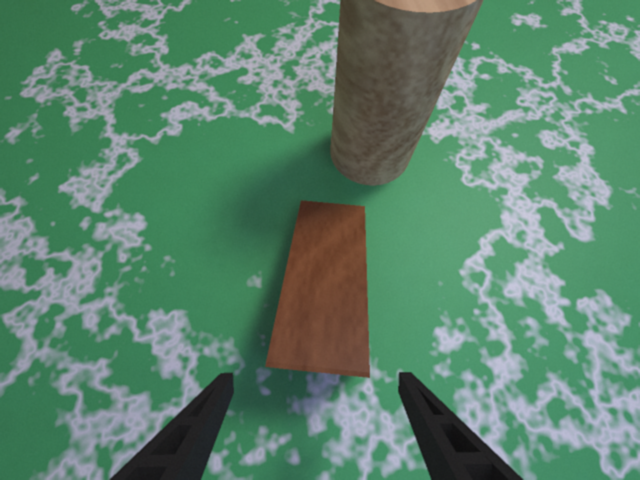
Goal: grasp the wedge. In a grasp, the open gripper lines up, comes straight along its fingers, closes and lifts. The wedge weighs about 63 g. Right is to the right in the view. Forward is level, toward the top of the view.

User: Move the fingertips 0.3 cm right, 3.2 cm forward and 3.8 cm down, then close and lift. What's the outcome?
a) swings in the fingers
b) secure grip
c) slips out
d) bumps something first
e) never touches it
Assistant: b

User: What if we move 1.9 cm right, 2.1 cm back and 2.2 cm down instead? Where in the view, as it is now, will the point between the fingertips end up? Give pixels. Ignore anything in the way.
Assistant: (362, 436)

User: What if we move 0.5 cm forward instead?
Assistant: (316, 368)

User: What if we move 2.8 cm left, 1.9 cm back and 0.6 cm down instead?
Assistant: (237, 439)

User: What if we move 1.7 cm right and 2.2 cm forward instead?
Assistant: (359, 321)

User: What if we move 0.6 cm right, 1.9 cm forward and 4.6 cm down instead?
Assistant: (327, 338)

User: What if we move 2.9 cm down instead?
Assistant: (315, 378)

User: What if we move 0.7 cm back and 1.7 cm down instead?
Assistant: (316, 399)
